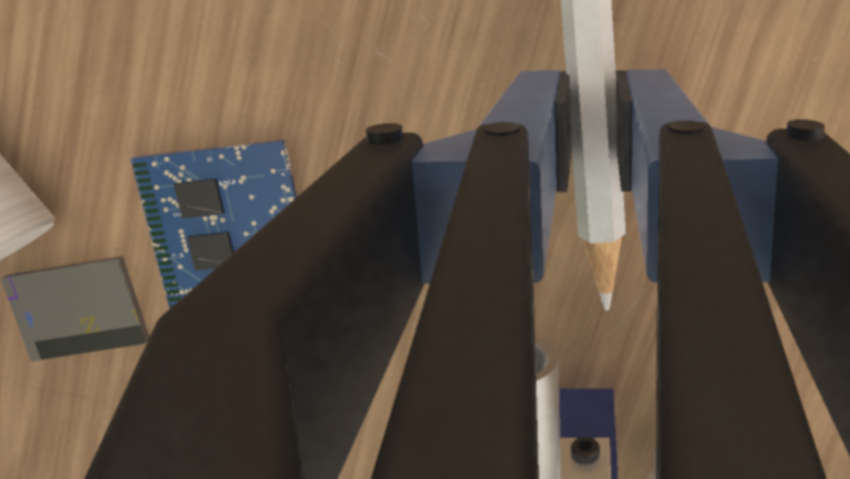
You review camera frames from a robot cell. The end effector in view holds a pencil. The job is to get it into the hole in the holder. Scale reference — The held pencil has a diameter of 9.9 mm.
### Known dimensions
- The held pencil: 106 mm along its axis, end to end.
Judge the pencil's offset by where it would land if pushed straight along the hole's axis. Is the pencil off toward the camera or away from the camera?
away from the camera

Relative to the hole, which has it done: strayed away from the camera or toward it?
away

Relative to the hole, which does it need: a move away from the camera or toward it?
toward

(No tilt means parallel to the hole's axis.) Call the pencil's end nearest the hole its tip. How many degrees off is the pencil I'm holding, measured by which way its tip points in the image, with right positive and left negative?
3°

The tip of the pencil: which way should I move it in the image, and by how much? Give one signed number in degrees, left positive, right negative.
3°

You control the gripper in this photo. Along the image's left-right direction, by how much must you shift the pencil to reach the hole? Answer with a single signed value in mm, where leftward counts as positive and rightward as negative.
+19 mm

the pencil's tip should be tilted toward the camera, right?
no

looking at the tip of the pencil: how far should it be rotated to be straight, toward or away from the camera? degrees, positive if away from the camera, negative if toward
+3°
